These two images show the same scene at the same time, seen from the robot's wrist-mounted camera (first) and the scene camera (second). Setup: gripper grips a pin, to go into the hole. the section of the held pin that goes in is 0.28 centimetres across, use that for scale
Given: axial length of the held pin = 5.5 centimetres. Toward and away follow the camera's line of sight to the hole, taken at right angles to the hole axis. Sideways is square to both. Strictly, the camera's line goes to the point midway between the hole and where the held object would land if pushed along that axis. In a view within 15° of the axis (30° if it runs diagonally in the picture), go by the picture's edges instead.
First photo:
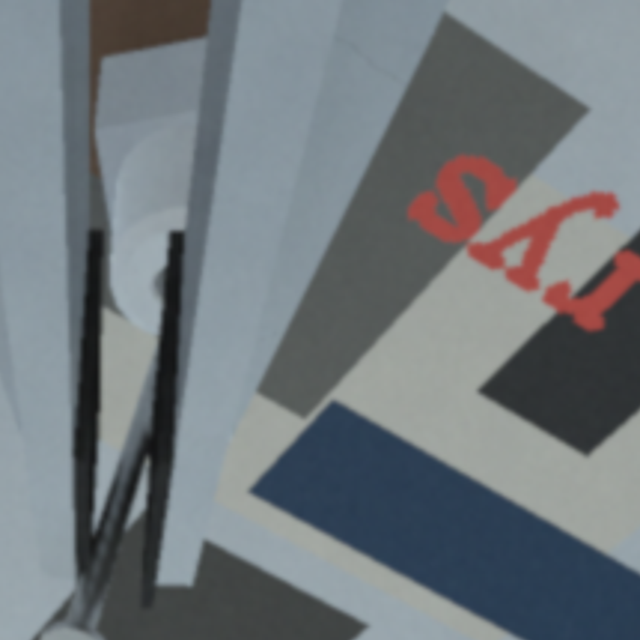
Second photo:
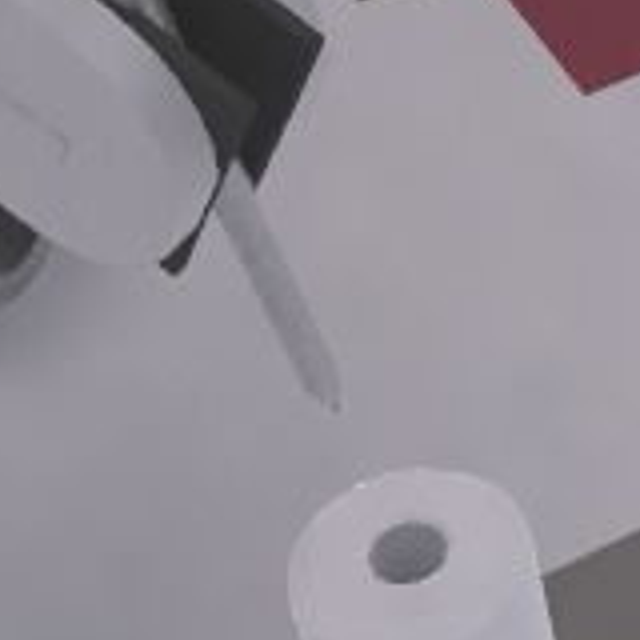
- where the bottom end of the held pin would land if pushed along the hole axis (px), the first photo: (176, 264)
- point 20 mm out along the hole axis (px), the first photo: (176, 376)

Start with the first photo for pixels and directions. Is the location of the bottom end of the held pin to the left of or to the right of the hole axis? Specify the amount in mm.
left, 0.3 mm

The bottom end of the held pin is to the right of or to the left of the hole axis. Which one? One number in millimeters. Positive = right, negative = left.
-0.3
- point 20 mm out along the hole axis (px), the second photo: (357, 359)
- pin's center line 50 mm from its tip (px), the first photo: (83, 616)
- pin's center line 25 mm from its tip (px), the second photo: (230, 191)

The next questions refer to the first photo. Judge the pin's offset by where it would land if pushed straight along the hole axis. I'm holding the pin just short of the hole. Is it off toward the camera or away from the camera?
It's off toward the camera.
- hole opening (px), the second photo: (406, 548)
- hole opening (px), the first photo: (178, 284)
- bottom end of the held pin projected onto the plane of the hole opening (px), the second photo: (372, 539)
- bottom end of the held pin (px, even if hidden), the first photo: (174, 325)
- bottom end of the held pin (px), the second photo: (337, 412)

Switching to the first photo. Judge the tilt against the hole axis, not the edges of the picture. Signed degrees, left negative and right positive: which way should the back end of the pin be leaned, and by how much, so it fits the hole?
+9°

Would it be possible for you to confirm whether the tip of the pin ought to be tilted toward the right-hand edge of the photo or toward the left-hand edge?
It ought to be tilted toward the left-hand edge.

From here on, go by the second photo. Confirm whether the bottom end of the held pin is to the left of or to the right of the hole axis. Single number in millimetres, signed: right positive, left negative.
-2.2

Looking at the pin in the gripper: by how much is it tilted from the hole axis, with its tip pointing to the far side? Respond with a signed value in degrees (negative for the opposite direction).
6

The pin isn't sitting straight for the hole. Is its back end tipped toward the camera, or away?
Toward
